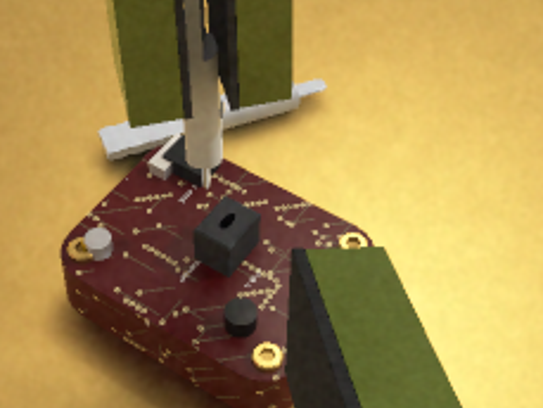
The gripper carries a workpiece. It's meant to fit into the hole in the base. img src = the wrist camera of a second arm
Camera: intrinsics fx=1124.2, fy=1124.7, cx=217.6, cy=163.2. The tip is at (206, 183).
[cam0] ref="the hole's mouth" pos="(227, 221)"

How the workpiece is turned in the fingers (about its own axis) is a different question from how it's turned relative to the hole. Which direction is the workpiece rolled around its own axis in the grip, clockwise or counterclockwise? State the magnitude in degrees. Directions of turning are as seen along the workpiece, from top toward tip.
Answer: Hard to tell from this view: somewhere between 44.0° clockwise and 10.0° clockwise. I'd look again from closer, or from another side.
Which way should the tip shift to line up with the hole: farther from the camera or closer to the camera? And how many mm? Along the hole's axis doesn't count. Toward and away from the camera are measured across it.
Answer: 2.9 mm closer
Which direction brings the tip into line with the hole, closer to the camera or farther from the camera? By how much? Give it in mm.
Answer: 2.9 mm closer
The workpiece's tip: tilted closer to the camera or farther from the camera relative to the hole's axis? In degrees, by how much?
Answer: 1.7° closer
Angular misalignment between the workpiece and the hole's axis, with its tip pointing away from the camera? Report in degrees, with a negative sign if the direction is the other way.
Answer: -1.7
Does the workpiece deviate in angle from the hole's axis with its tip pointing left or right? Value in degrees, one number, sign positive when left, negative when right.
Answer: -2.2
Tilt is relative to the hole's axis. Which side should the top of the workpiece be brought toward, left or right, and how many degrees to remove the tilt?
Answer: Right, 2.2°
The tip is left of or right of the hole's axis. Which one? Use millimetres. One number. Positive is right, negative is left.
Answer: -3.9
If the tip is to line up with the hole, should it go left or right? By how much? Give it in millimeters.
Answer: 3.9 mm right
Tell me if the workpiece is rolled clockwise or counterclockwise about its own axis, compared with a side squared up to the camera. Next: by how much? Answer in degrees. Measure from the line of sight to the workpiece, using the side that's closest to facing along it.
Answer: Can't tell exactly from this view: probably between 15.0° clockwise and 20.0° counterclockwise. A closer look or another angle would help.
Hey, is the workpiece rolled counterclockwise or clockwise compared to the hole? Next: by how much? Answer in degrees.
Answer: Hard to tell from this view: probably between 23.0° counterclockwise and 57.0° counterclockwise. I'd look again from closer, or from another side.
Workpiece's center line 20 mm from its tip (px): (201, 107)
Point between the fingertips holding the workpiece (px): (201, 83)
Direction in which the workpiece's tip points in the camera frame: [0.04, 0.69, 0.72]
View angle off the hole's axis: 38.9°
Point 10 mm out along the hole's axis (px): (227, 187)
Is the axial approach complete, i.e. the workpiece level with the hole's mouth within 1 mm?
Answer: No
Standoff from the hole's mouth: 7.7 mm
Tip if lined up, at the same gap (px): (227, 195)
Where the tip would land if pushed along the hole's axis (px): (206, 209)
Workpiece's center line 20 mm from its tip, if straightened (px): (205, 109)
